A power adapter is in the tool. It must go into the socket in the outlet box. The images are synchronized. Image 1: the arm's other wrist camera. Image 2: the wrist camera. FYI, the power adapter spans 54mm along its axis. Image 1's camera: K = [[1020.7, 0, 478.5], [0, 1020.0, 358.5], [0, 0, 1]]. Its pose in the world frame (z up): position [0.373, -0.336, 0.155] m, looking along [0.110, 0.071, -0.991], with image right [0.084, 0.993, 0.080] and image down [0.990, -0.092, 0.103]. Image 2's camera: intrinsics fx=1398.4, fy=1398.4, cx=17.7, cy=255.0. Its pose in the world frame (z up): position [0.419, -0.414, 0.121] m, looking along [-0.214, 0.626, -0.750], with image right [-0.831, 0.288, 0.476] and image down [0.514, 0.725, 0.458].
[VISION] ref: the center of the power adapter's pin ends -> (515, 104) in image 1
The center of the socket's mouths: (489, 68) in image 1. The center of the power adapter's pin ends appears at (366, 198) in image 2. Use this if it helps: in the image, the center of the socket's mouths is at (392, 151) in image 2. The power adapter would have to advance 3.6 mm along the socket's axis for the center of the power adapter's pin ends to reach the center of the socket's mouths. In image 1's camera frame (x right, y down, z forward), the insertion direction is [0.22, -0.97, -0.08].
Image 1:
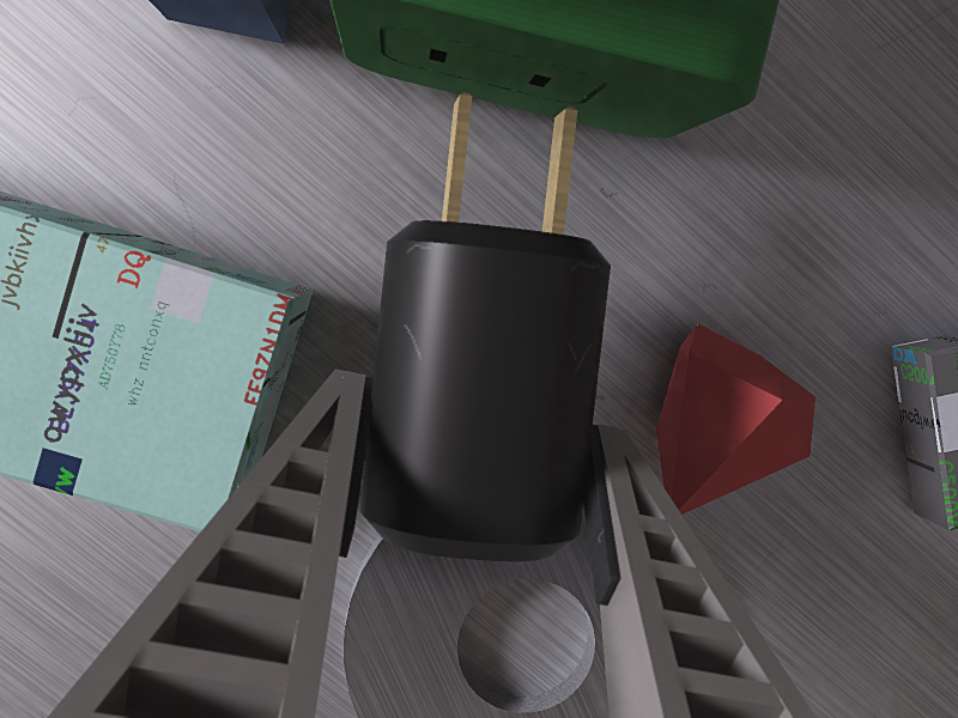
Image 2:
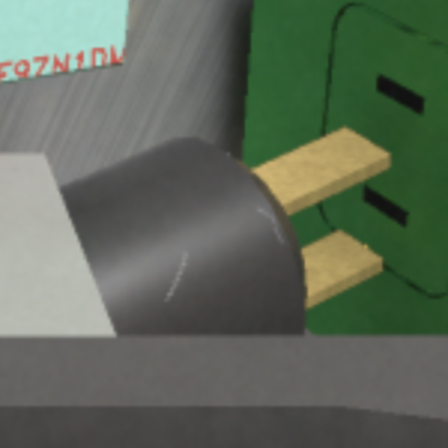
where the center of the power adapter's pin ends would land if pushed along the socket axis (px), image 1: (521, 74)
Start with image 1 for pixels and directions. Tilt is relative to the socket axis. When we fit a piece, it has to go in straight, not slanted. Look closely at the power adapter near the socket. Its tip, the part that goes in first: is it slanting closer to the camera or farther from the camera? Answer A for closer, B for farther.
B
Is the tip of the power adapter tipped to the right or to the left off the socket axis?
left
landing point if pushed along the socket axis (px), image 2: (394, 189)
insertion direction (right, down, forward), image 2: [0.88, -0.27, 0.39]
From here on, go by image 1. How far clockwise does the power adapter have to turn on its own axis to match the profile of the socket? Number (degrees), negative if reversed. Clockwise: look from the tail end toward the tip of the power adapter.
-2.4
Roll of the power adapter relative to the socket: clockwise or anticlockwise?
clockwise
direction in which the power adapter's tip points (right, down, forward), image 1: [0.11, -0.99, -0.06]
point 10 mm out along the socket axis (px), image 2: (313, 176)
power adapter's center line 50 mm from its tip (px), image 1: (471, 510)
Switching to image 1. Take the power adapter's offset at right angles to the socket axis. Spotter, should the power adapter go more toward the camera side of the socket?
No
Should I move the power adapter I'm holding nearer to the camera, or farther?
I should move it farther.
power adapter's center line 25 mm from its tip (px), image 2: (164, 296)
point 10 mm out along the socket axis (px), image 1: (471, 150)
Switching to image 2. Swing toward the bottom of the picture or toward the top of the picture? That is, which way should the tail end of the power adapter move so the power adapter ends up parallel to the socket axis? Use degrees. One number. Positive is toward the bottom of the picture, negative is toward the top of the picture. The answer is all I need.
-6.4
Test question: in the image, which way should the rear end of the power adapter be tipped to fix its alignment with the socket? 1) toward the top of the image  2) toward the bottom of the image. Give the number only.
1
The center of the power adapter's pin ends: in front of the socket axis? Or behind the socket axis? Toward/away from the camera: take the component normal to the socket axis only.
behind
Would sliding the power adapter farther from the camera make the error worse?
Yes
